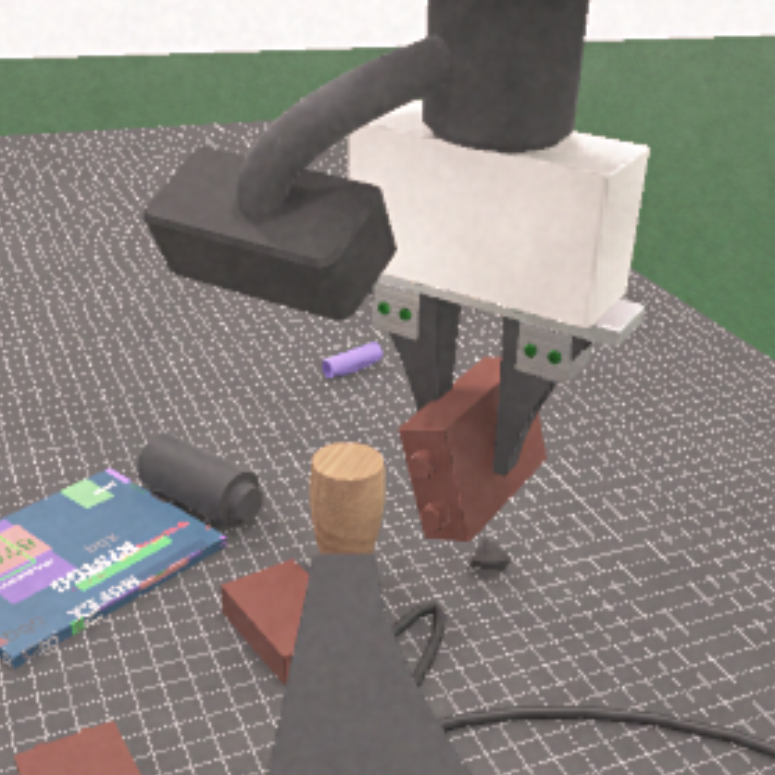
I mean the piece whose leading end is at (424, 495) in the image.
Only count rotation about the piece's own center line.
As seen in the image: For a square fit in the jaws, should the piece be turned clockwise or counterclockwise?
clockwise
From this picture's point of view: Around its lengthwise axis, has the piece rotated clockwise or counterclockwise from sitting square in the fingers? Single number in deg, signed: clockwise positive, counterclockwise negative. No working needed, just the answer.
-17
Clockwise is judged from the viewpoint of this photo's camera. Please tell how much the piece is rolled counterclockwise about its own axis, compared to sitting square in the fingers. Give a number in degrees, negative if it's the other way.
17
